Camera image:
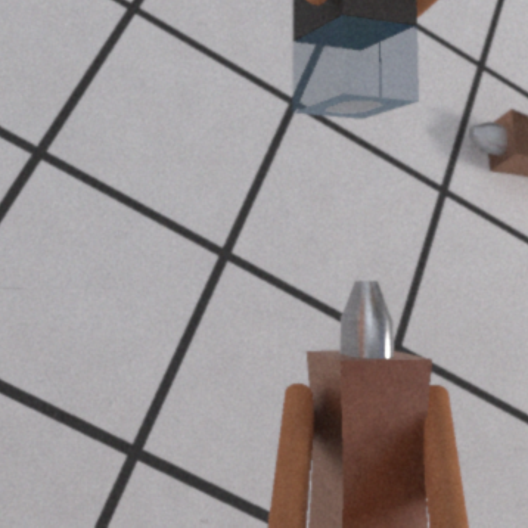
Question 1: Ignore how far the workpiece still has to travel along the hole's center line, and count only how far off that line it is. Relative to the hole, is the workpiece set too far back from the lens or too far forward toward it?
Too far forward toward the lens, 3 mm.

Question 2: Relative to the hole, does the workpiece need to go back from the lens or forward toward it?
Back from the lens, 3 mm.

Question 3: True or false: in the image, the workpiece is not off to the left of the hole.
True

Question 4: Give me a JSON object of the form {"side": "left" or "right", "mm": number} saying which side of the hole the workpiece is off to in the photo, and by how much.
{"side": "right", "mm": 2}

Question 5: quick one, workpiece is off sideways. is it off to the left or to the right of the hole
to the right
